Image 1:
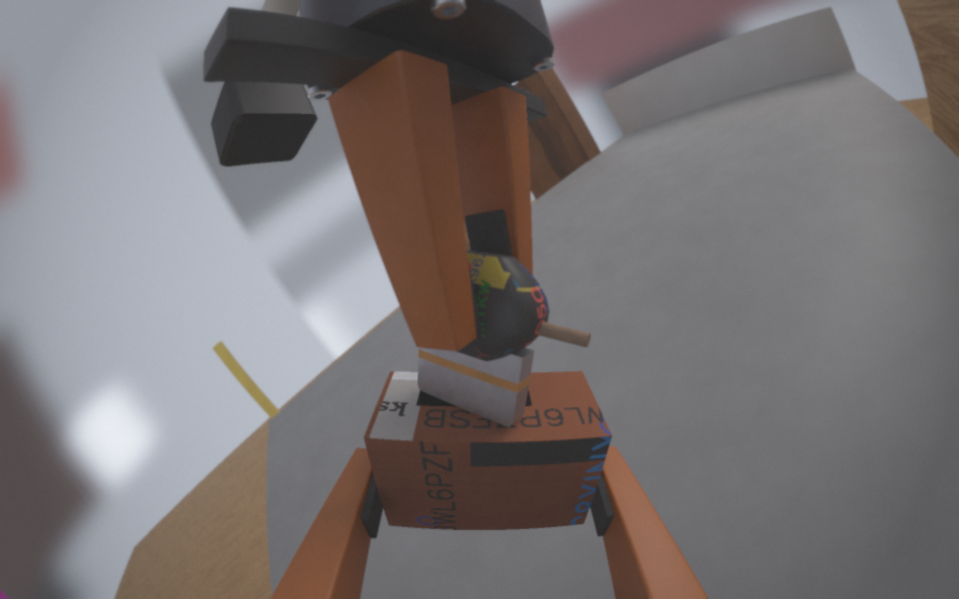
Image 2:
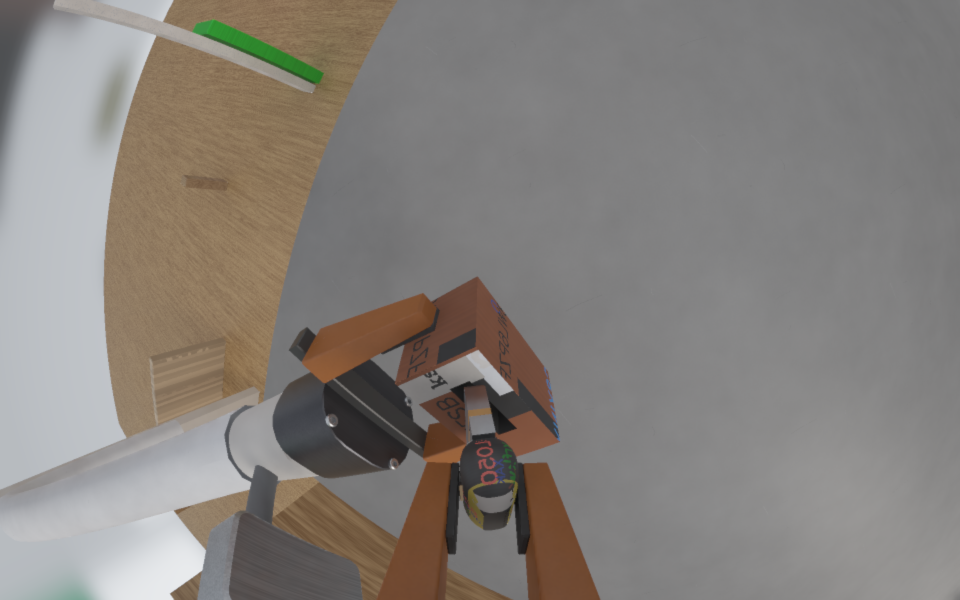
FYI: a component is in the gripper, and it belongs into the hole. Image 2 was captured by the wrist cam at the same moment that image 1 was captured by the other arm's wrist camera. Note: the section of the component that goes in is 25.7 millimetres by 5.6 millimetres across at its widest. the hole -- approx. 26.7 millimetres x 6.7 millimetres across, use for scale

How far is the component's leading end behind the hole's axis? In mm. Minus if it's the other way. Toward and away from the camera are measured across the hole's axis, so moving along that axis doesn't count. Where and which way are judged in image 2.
+0.4

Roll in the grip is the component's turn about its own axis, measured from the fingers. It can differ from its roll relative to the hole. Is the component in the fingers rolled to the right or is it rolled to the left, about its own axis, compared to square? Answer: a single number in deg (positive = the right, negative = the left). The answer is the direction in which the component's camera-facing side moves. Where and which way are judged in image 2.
0

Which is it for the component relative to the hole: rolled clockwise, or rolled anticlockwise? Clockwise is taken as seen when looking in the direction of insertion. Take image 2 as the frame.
clockwise

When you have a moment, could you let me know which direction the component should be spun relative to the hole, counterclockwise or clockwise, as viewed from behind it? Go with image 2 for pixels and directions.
Counterclockwise

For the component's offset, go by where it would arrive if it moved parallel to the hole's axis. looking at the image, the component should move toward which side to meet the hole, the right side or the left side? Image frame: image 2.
the right side

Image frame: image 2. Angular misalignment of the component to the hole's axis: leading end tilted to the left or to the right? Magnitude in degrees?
left, 10°

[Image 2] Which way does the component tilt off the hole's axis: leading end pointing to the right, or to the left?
left
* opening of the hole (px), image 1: (474, 398)
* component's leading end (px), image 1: (467, 403)
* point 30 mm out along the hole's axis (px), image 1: (473, 275)
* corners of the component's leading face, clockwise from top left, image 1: (419, 389), (433, 383), (520, 416), (509, 427)
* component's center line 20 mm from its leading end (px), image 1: (475, 319)
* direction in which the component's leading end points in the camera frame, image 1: [-0.10, 0.97, 0.21]
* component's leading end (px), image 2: (474, 413)
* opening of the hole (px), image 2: (485, 410)
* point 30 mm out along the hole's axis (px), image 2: (485, 505)
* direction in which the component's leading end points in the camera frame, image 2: [-0.16, -0.57, 0.81]
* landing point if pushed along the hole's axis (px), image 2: (474, 411)
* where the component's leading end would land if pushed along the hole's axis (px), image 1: (467, 405)

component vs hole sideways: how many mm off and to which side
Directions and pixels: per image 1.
1.5 mm, left

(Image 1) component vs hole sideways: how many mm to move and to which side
1.5 mm, right
